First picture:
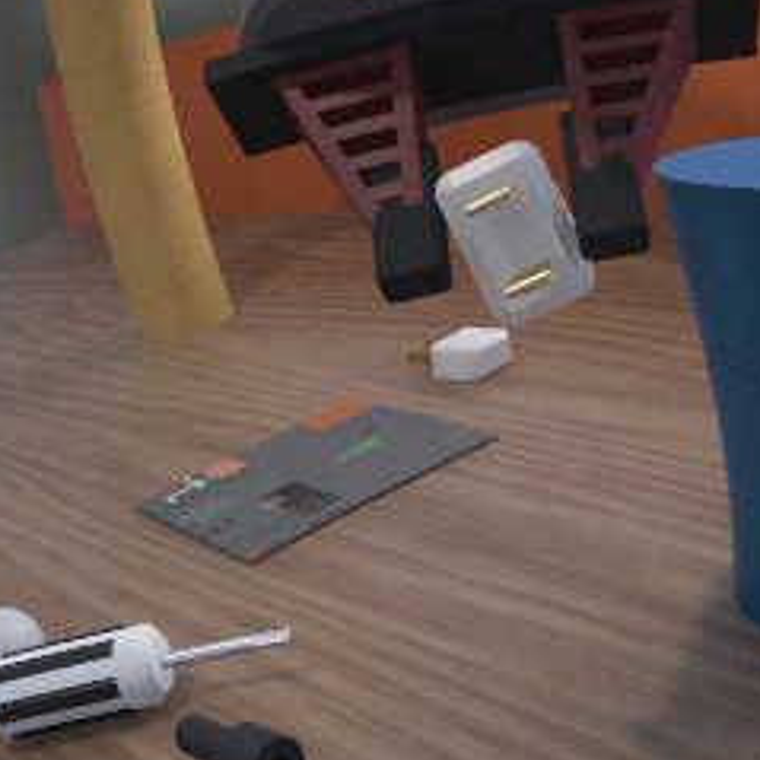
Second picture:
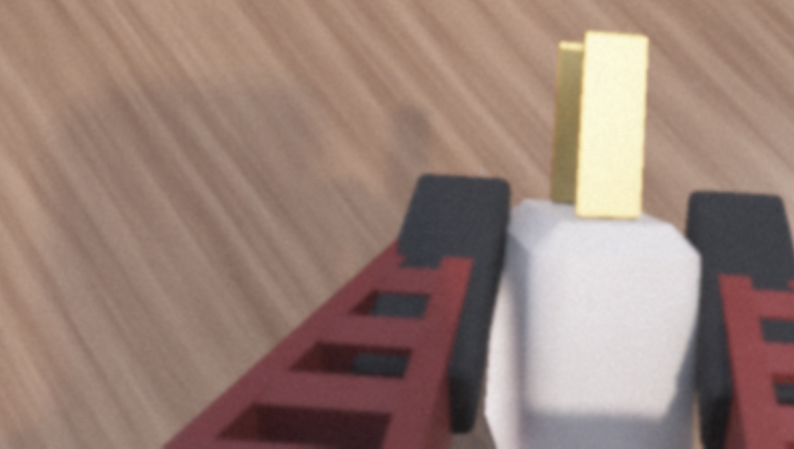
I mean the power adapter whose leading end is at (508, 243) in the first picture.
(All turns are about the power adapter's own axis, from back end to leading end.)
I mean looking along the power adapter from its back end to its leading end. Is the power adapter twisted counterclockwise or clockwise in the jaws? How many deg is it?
clockwise, 15°
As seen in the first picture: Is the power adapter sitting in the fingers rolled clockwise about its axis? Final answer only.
no
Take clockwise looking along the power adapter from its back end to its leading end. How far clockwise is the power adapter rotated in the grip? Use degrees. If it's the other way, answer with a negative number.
15
